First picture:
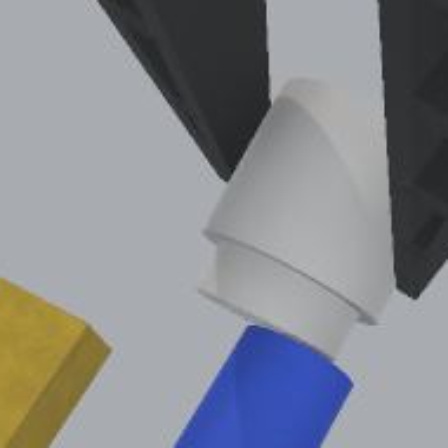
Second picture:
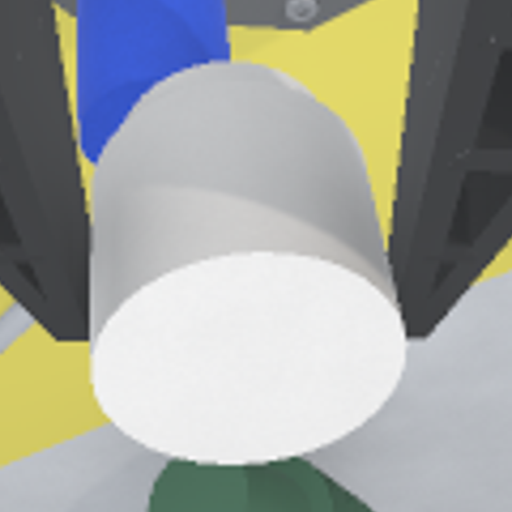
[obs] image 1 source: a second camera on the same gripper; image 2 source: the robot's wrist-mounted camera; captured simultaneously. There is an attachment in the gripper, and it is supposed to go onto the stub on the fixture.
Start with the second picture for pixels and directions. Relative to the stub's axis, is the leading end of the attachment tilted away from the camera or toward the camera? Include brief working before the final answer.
If it were straight, the attachment would be seen about 49° from end-on
It's seen about 38° from end-on
Its rear end leans 49 - 38 = 11° toward the camera, so its leading end points away from the camera
Answer: away
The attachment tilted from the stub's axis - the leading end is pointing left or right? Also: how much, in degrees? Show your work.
Leading end at (224,146)
30 mm back along its center line: (242,307)
If it were straight, that would be at (246,336)
The difference has a component of 2.0 px left
At about 8.56 px/mm, that's 2.0 / 8.56 = 0.2 mm
Its rear end leans asin(0.2 / 30) = 0° that way
Answer: 0°
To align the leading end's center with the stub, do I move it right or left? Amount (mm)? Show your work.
Leading end at (224,146), stub at (158,132)
Gap along the axis ≈ 2.7 mm
Pushed straight on, it lands at (223,131)
Its miss has a component of 64.3 px right
Scale that way ≈ 7.56 px/mm
Offset = 64.3 / 7.56 = 8.5 mm
Answer: left, 8.5 mm
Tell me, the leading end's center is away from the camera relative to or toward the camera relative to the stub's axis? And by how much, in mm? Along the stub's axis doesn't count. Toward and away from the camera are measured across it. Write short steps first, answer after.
The second picture: leading end at (224,146), stub at (158,132)
The first picture: leading end at (265,326), stub at (299,358)
Let g be the gap along the axis, d the offset away from the second picture's camera, and s the offset to the right in the second picture
s ≈ 8.5 mm
In the second picture it looks 2.5 mm out along the axis: 0.75 g + 0.67 d - 0.02 s = 2.5
In the first picture it looks 2.0 mm out along the axis: 0.98 g - 0.21 d - 0.05 s = 2.0
Solving: g = 2.7 mm, d = 1.0 mm
Answer: away, 1.0 mm
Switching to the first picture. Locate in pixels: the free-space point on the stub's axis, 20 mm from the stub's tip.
(353,265)
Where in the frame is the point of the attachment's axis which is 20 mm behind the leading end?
(317,229)
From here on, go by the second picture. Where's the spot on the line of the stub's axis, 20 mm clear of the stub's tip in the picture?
(167,253)
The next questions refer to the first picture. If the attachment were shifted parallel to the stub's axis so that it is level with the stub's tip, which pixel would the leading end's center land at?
(258,339)
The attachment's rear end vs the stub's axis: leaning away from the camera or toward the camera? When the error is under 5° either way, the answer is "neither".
toward
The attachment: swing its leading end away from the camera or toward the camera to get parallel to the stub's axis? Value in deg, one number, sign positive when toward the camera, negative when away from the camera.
+10
